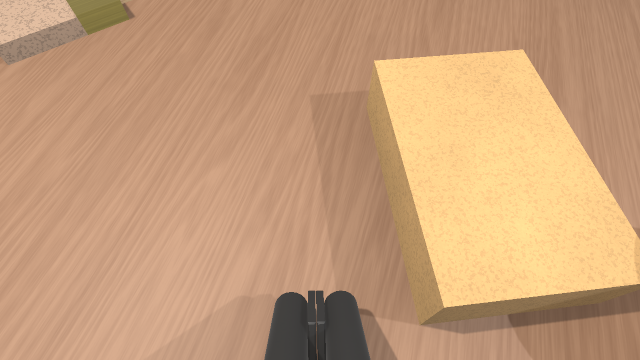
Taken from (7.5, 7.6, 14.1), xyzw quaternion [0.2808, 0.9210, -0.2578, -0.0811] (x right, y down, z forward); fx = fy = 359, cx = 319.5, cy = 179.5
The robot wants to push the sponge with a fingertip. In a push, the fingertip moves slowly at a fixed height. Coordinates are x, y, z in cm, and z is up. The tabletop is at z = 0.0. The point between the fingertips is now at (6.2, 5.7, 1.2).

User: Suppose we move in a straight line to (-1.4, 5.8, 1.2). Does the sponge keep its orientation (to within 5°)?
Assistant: No.

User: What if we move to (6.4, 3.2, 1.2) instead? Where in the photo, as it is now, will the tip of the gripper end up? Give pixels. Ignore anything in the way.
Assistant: (274, 262)

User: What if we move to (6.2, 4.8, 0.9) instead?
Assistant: (301, 298)
